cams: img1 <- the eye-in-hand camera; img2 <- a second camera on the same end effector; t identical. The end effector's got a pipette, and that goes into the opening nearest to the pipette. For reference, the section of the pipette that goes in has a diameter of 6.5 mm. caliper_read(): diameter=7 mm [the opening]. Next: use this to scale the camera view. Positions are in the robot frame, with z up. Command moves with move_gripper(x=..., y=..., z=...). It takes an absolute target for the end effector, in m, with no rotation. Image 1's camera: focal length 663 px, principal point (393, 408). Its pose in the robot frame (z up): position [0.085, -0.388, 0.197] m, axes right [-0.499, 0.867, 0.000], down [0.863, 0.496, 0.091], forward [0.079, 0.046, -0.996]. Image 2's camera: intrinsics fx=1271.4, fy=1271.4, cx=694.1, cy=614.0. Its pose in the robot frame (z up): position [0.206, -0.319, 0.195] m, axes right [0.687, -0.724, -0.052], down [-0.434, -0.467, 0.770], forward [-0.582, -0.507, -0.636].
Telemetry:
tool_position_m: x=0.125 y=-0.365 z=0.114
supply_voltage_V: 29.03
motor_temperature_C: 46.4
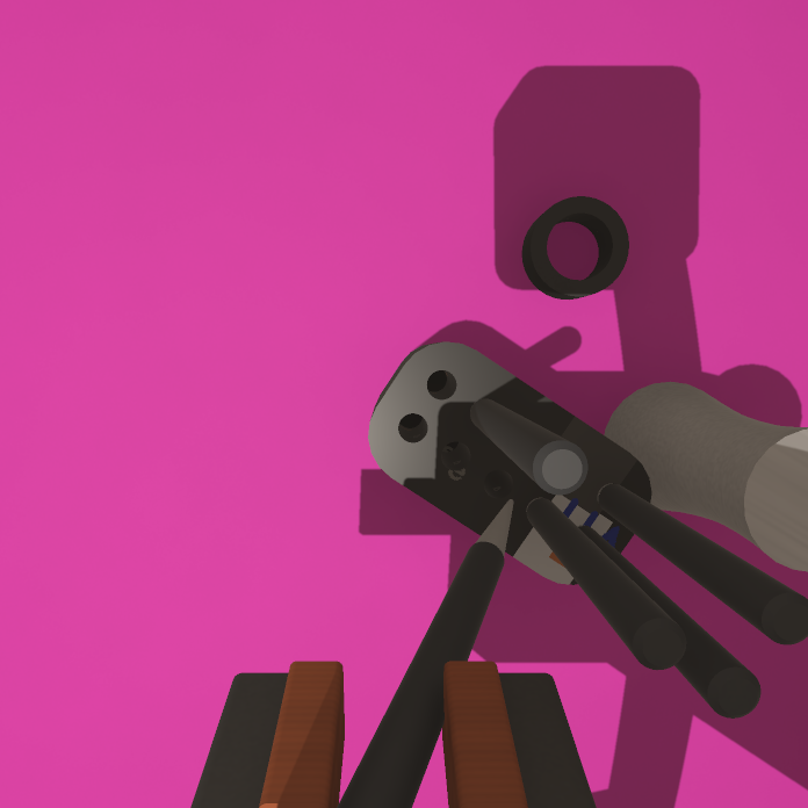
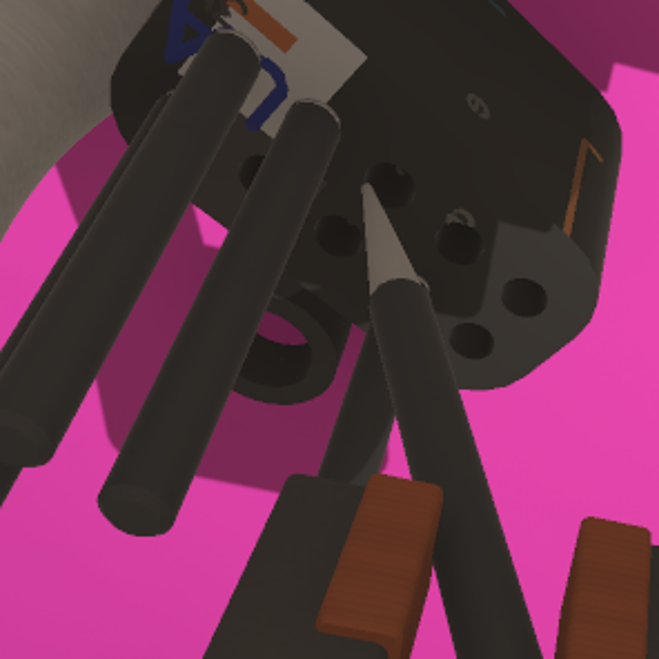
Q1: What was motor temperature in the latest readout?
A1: 46.4 C
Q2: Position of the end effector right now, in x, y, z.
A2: x=0.125 y=-0.365 z=0.114
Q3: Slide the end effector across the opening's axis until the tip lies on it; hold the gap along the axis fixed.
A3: move_gripper(x=0.123, y=-0.368, z=0.114)
